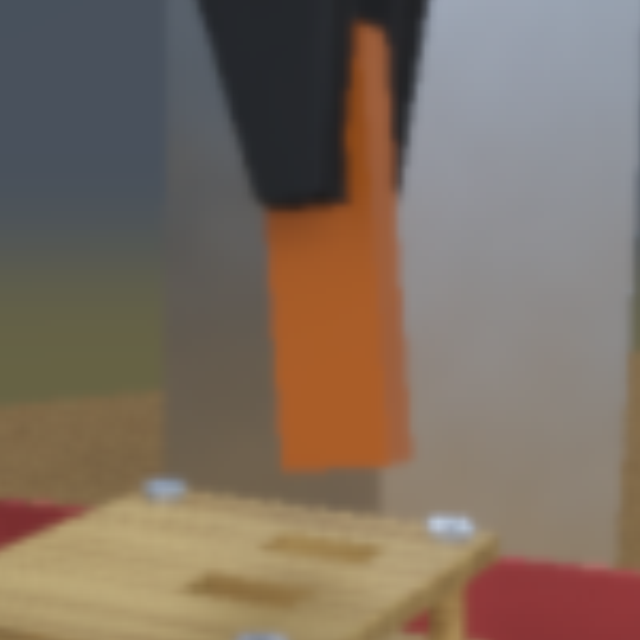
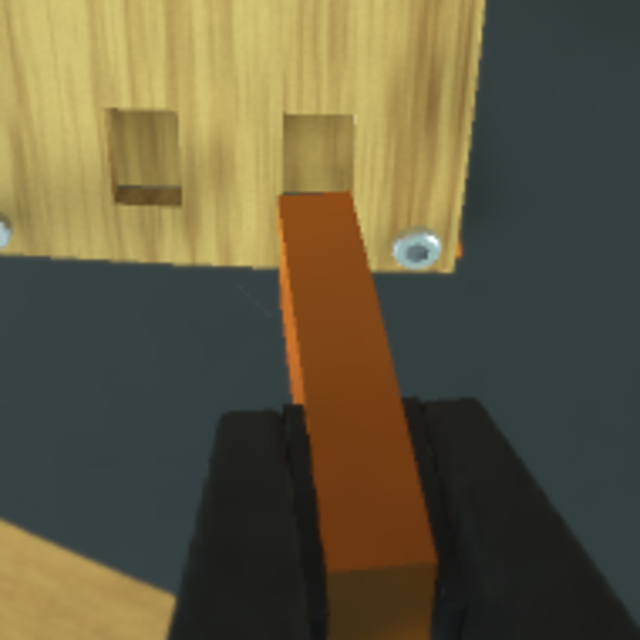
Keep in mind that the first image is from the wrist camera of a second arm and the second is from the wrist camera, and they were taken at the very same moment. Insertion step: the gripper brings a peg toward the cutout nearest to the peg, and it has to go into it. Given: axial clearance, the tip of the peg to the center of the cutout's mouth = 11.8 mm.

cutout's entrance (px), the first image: [323, 548]
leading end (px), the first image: [347, 465]
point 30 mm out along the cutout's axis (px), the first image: [327, 327]
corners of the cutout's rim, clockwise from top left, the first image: [255, 548], [285, 532], [390, 547], [362, 564]
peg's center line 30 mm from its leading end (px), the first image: [332, 239]
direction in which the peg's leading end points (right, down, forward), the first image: [0.07, 0.99, 0.11]
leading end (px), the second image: [315, 247]
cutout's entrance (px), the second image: [317, 164]
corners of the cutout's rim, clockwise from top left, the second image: [280, 113], [356, 115], [351, 212], [280, 210]
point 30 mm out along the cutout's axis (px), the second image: [309, 338]
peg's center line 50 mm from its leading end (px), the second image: [368, 559]
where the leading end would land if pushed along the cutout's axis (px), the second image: [317, 185]
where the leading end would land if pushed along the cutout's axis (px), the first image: [345, 551]
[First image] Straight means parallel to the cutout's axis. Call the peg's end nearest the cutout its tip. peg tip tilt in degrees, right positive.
5
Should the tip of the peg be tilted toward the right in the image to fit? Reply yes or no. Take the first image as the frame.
no
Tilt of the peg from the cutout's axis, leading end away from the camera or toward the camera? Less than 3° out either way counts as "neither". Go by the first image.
toward
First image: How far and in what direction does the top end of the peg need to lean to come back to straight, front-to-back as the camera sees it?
10° toward the camera
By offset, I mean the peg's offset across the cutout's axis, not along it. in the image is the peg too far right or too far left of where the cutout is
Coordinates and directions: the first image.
too far right
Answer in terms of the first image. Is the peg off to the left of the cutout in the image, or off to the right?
It's off to the right.
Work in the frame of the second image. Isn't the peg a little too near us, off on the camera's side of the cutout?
No
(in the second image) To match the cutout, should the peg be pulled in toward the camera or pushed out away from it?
Pulled in
